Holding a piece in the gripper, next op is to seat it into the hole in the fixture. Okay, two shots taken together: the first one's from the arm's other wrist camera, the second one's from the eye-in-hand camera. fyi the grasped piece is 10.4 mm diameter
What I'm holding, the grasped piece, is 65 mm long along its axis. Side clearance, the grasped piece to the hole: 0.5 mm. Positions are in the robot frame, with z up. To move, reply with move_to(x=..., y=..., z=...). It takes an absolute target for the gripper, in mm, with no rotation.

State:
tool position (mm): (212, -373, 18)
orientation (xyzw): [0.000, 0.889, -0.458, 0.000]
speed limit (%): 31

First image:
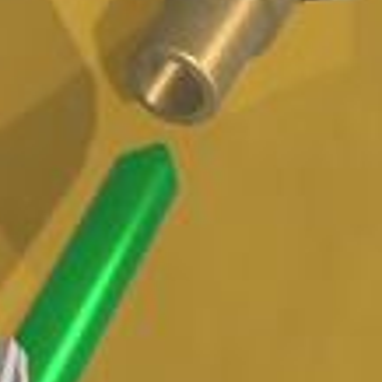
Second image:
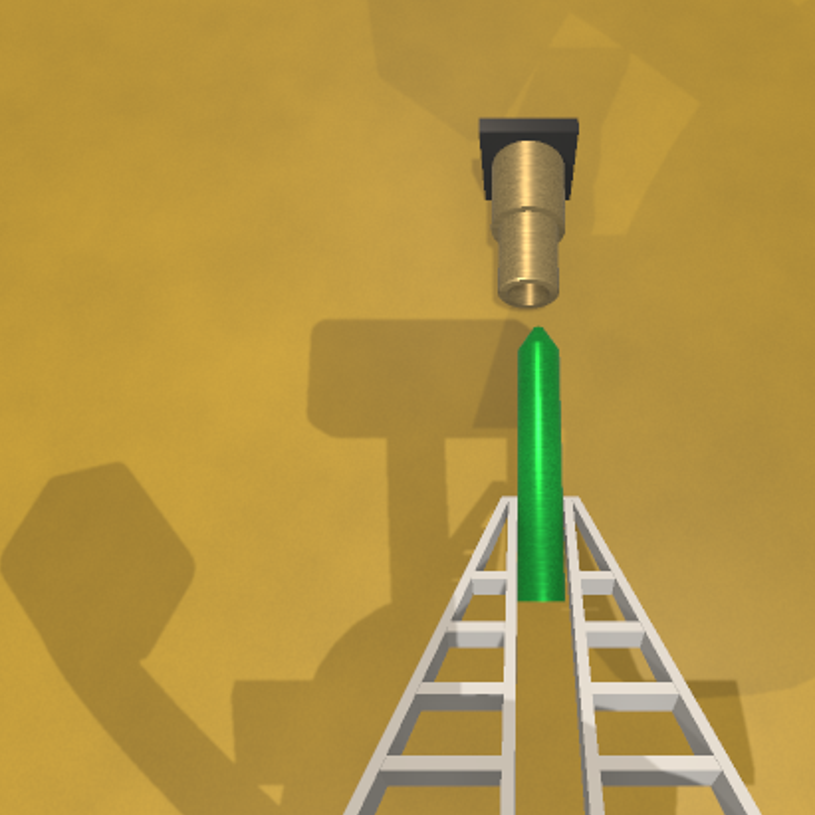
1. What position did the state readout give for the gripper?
(212, -373, 18)
